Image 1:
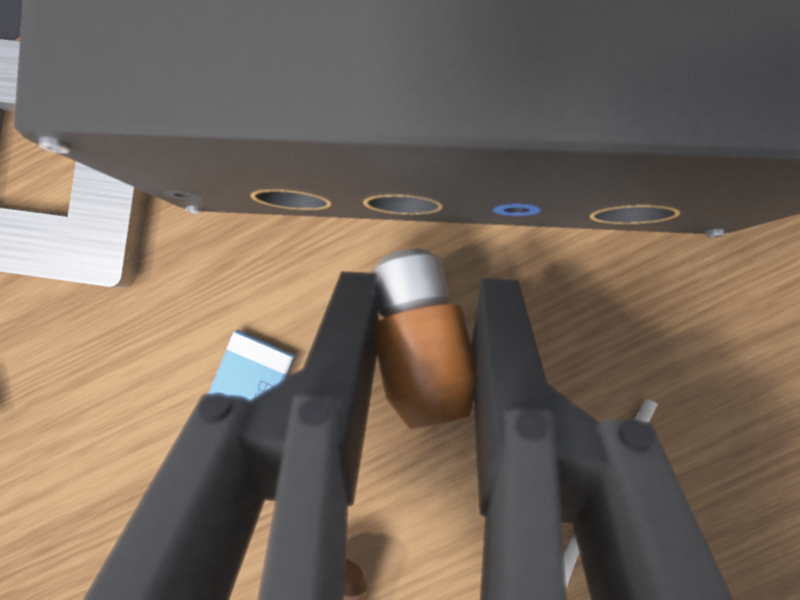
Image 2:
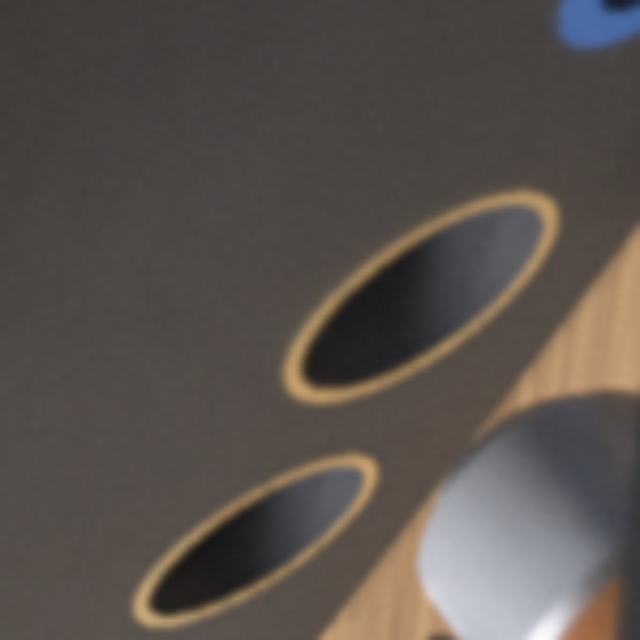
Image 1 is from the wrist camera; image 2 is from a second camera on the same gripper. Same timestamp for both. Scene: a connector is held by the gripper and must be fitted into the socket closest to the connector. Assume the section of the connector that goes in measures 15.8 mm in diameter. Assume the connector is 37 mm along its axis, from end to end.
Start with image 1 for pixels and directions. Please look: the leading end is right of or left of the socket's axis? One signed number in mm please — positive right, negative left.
1
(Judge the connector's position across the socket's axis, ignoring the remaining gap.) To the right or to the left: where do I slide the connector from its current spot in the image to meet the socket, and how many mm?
To the left, 1 mm
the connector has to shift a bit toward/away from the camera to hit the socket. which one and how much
away, 3 mm
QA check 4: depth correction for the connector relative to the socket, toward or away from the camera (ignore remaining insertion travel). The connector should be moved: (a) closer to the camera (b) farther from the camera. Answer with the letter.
b
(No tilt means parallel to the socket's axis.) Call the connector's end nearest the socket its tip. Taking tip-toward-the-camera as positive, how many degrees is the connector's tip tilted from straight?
-10.5 degrees
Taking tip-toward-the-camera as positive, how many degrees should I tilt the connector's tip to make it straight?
10.5 degrees
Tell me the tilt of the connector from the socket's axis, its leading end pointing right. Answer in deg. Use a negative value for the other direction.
-14.6
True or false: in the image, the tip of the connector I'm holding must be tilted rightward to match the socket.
True
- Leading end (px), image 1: (403, 257)
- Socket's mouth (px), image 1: (402, 205)
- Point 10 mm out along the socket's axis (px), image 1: (400, 248)
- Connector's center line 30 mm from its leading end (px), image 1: (432, 390)
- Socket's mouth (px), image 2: (423, 299)
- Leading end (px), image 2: (523, 475)
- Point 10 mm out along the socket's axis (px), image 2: (522, 439)
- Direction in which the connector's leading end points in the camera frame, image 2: [-0.57, -0.67, 0.48]
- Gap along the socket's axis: 12 mm
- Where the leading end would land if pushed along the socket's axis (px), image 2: (399, 298)
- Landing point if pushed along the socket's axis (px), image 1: (406, 202)
